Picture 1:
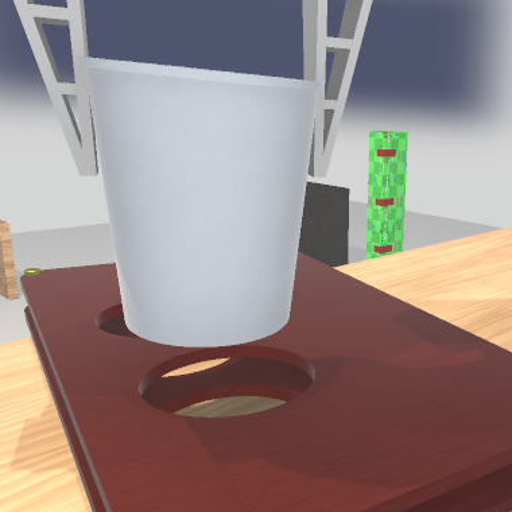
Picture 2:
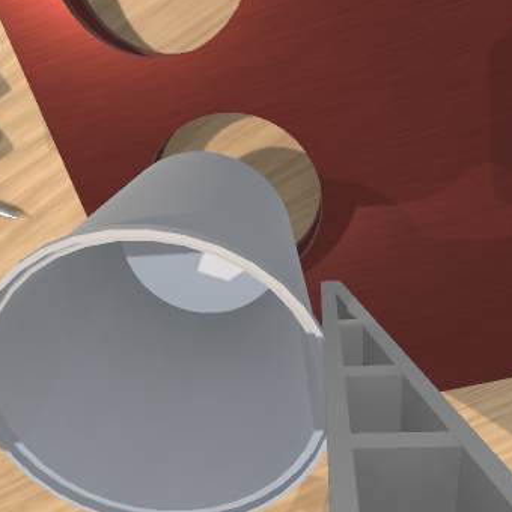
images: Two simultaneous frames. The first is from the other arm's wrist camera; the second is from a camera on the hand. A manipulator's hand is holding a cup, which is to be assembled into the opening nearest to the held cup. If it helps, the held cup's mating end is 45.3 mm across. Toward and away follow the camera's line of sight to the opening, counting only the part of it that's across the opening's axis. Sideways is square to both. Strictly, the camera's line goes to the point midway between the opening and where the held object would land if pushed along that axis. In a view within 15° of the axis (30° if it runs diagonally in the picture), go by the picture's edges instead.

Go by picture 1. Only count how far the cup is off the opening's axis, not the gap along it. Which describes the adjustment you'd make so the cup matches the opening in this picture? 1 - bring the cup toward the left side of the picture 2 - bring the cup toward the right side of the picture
2

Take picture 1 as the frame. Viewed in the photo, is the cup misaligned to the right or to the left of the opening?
Left

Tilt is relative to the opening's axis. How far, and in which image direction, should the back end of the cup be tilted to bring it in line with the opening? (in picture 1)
2° to the left

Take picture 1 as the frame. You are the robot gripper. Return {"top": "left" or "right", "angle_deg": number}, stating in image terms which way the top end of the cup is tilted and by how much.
{"top": "right", "angle_deg": 2}

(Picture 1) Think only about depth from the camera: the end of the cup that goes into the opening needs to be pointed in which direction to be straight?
Toward the camera

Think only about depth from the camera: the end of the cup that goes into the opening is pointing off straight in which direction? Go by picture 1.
Away from the camera

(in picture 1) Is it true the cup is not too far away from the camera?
Yes
